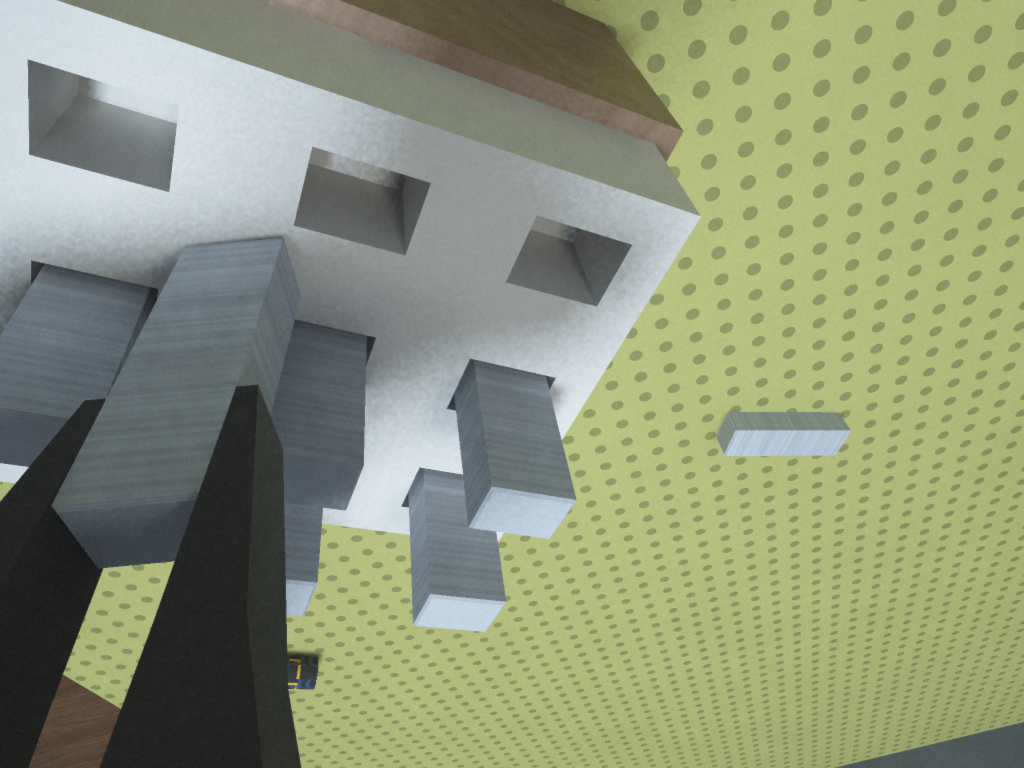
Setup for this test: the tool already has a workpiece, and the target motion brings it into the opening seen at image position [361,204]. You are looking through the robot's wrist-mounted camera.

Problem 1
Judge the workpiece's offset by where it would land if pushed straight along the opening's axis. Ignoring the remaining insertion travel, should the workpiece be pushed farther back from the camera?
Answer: No.
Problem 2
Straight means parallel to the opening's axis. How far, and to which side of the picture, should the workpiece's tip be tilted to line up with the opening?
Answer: 4° to the left
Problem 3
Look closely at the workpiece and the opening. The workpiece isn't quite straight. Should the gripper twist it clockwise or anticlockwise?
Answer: clockwise
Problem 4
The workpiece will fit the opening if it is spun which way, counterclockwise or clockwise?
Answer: clockwise
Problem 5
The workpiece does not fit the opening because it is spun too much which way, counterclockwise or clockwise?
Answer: counterclockwise
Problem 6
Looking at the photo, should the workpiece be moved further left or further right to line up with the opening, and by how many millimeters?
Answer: Further right, 18 mm
